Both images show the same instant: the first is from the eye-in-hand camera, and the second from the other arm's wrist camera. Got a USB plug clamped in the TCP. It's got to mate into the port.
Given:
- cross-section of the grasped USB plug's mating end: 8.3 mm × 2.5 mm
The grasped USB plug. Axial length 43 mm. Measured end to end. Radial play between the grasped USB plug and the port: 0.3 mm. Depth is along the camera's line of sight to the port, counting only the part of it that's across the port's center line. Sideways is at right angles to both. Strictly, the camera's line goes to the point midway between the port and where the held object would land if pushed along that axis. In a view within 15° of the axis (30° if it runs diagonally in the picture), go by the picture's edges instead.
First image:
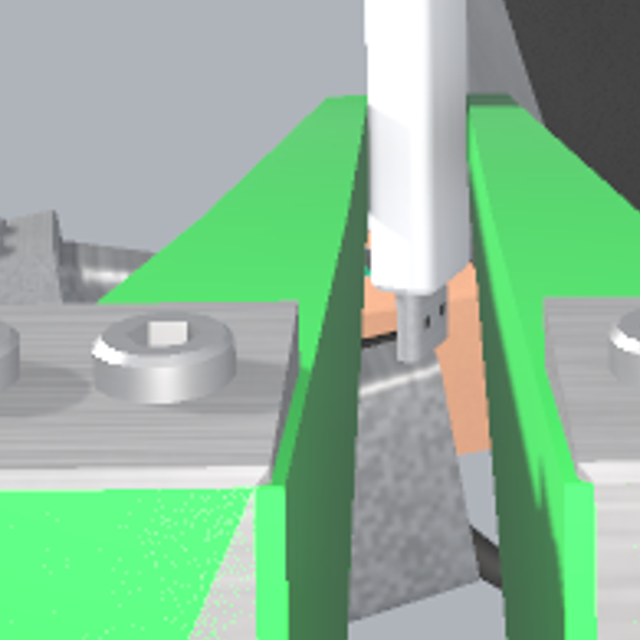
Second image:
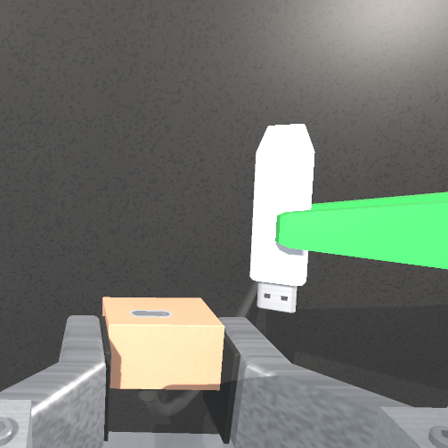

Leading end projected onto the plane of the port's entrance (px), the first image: (424, 360)
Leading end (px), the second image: (275, 309)
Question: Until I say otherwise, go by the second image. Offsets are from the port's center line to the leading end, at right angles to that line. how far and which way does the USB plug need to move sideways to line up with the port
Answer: 27.9 mm left
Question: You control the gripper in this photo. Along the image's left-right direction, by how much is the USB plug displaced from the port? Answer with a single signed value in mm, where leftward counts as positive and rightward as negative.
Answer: -27.9 mm
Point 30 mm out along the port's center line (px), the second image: (156, 189)
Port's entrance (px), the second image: (150, 313)
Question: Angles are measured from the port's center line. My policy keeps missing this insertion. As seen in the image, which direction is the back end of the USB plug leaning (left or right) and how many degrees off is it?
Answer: Left, 1.7 degrees
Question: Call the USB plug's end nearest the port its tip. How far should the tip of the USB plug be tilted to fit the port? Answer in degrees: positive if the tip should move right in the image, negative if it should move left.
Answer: -1.7°
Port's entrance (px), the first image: (364, 262)
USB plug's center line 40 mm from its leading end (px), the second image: (285, 140)
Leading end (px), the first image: (423, 349)
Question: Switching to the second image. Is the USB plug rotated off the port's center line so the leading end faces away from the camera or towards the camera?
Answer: Towards
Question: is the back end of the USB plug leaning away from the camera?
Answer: yes
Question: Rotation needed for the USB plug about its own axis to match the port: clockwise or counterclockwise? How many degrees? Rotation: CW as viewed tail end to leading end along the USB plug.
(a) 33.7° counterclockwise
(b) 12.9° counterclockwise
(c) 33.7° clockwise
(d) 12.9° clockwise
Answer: a
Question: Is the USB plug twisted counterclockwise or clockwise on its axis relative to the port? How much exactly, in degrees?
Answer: Clockwise, 33.7°
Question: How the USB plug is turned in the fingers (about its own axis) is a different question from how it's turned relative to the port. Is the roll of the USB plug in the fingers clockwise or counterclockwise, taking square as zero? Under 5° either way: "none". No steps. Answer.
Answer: Clockwise
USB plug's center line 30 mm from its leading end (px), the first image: (417, 30)
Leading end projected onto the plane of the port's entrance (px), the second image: (275, 313)
